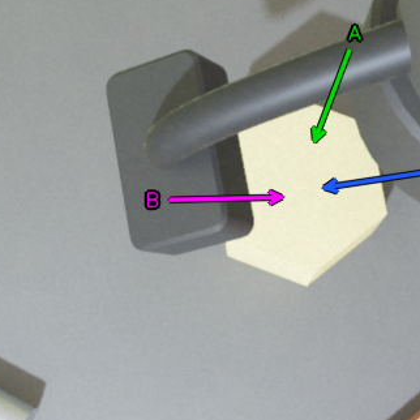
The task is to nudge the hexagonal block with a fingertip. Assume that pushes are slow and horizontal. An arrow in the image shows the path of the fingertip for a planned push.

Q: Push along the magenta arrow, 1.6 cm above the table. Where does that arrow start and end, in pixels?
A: From [170, 199] to [281, 197]

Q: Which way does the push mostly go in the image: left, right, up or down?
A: right

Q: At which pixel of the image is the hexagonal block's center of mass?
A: [295, 193]

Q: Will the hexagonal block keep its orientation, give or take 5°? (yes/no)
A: yes
